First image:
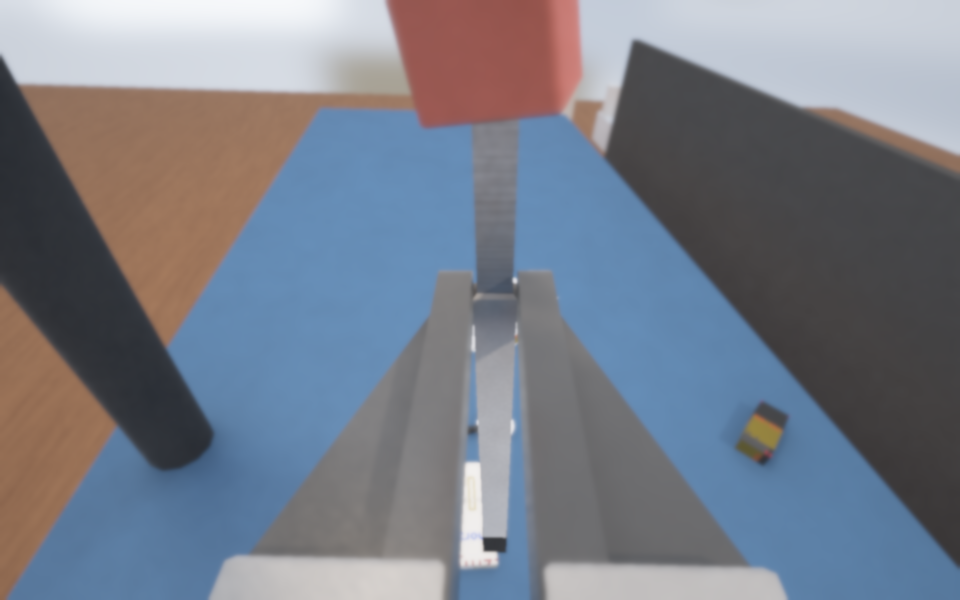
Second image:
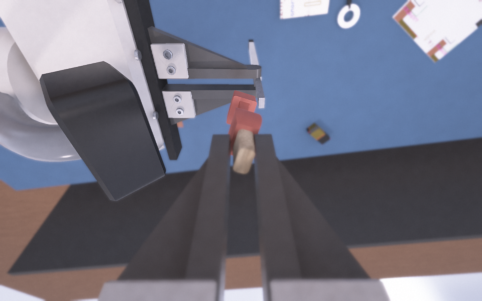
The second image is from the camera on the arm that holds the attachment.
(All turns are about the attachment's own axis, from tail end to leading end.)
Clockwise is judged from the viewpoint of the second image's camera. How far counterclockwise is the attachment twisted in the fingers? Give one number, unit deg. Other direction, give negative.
-17.6
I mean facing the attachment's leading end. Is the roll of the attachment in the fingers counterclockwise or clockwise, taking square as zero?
counterclockwise
